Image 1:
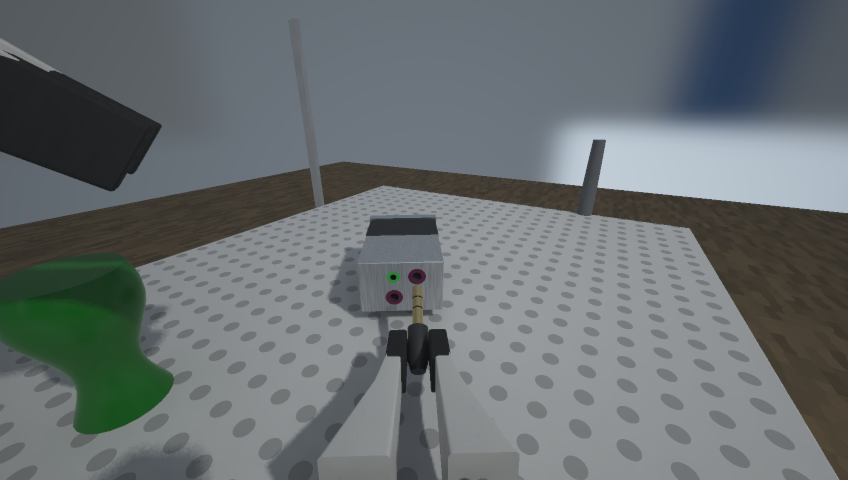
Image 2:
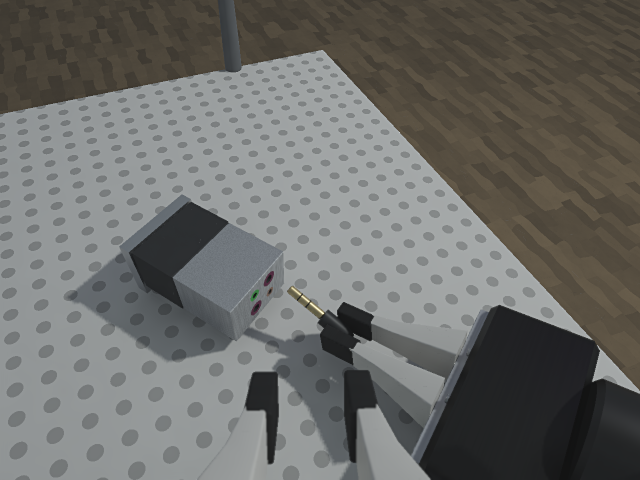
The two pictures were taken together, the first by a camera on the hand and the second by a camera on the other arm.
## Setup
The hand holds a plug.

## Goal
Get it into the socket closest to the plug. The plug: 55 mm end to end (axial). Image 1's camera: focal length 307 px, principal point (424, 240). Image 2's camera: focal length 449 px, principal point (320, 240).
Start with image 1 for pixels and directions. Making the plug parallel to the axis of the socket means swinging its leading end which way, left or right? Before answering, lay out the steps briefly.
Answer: Leading end at (417, 286)
50 mm back along its center line: (418, 362)
If it were straight, that would be at (419, 341)
The difference has a component of 2.6 px left
At about 1.97 px/mm, that's 2.6 / 1.97 = 1.3 mm
Its back end leans asin(1.3 / 50) = 1° that way, so its leading end points right
Answer: left
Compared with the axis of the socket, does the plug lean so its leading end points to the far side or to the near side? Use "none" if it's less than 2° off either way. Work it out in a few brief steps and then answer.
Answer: If it were straight, the plug would be seen about 32° from end-on
It's seen about 52° from end-on
Its back end leans 52 - 32 = 20° to the far side, so its leading end points to the near side
Answer: near side
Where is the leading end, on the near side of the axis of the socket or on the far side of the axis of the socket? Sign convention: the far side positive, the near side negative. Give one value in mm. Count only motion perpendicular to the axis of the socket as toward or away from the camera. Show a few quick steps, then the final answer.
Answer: Image 1: leading end at (417, 286), socket at (417, 276)
Image 2: leading end at (289, 288), socket at (268, 278)
Let g be the gap along the axis, d the offset away from image 1's camera, and s the offset to the right in image 1
s ≈ 0.0 mm
In image 1 it looks 6.5 mm out along the axis: 0.5 g + 0.87 d = 6.5
In image 2 it looks 15.4 mm out along the axis: 0.93 g + 0.33 d + 0.16 s = 15.4
Solving: g = 17.5 mm, d = -2.6 mm
Answer: -2.6
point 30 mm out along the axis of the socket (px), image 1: (418, 301)
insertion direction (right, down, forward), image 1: [-0.04, -0.39, 0.92]
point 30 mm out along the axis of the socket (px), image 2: (304, 298)
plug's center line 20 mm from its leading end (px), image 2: (311, 306)
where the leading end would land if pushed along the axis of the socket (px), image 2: (268, 276)
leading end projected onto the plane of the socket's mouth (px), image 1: (416, 273)
